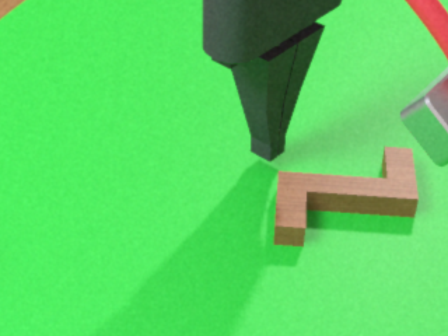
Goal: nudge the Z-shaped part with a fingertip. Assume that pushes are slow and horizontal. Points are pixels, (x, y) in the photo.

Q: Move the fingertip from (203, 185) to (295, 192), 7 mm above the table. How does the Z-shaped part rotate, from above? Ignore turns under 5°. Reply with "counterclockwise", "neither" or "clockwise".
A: neither
